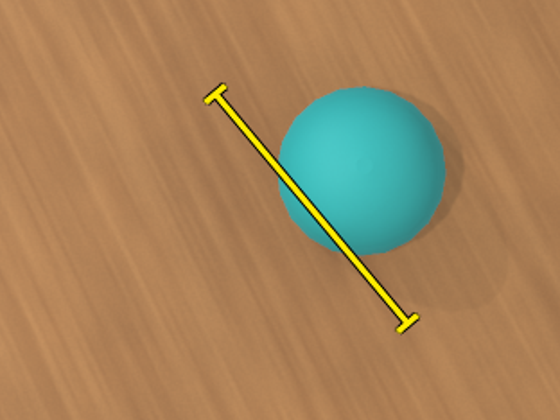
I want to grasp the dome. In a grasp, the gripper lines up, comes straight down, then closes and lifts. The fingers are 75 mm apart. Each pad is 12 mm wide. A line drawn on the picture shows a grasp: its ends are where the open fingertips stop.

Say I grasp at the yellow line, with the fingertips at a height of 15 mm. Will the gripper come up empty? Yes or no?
Yes
